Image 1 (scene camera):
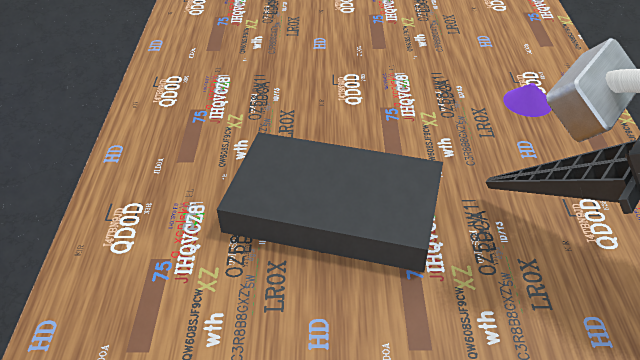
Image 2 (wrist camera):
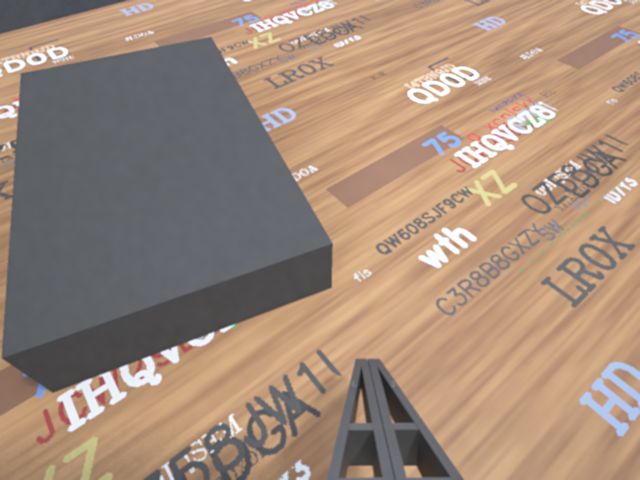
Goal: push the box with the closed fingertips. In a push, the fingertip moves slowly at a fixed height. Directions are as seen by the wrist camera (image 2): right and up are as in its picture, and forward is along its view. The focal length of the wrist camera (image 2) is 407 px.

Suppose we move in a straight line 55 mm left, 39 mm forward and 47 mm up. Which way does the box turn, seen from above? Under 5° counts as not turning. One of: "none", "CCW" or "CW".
none
